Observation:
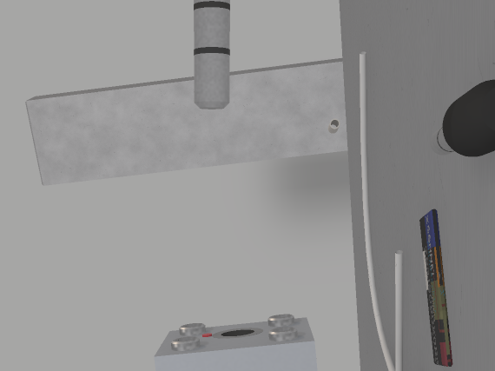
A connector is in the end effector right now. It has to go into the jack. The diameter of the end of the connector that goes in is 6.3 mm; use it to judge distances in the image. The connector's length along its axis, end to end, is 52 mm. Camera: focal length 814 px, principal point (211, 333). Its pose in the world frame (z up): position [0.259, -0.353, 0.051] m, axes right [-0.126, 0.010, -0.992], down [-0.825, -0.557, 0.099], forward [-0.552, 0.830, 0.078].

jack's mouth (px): (237, 333)
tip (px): (211, 108)
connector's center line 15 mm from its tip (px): (211, 19)
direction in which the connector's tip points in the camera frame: [0.00, 0.98, 0.19]
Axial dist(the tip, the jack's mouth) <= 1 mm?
no
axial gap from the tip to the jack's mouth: 43.2 mm
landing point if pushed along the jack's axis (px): (237, 343)
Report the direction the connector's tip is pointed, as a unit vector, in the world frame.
[-0.91, -0.39, 0.11]
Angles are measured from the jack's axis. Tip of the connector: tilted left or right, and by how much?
Left by 6°
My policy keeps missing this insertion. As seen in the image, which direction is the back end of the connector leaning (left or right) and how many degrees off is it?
Right, 6 degrees
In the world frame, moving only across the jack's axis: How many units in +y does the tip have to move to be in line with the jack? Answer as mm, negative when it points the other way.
10.0
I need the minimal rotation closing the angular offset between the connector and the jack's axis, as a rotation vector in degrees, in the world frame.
[3, -6, 0]
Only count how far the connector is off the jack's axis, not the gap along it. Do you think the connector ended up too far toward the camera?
Yes
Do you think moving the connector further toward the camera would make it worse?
Yes
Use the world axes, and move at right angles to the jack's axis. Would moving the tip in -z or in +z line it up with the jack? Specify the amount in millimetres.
+z, 0.2 mm
